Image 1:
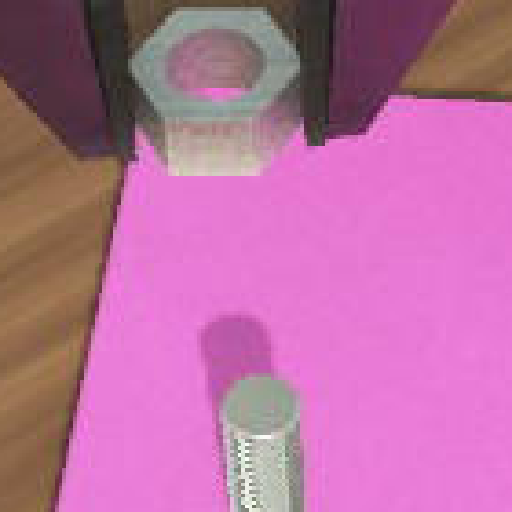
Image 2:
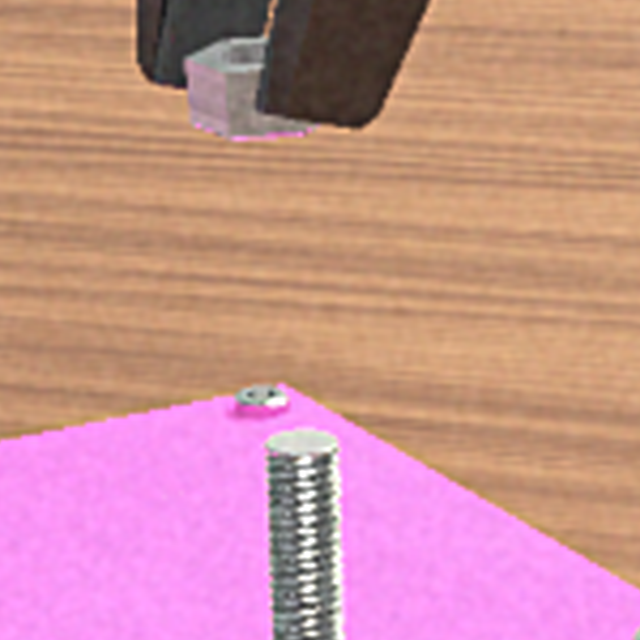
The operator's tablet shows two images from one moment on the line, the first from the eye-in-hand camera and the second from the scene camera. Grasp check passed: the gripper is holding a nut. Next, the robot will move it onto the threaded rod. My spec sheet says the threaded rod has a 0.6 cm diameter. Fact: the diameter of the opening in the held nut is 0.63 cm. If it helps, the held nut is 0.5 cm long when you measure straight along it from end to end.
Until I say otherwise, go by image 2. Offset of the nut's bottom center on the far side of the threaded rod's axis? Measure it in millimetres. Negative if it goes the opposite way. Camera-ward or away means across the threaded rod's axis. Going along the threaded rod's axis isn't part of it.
-3.3
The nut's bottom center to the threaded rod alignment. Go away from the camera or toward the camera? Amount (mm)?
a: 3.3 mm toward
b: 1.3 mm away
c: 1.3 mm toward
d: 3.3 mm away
d
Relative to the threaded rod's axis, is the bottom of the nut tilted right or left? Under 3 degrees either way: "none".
none
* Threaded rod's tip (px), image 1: (260, 404)
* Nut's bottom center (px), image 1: (219, 122)
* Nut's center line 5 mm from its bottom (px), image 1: (214, 65)
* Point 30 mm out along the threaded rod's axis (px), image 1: (241, 120)
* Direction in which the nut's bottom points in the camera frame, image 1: [0.09, 0.54, 0.84]
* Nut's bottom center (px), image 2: (265, 121)
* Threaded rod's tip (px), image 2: (301, 441)
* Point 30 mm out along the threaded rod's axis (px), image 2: (290, 57)
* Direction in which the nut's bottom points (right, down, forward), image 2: [0.07, 0.92, 0.38]
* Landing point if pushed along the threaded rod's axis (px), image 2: (276, 456)
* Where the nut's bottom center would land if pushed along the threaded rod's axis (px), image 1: (238, 366)
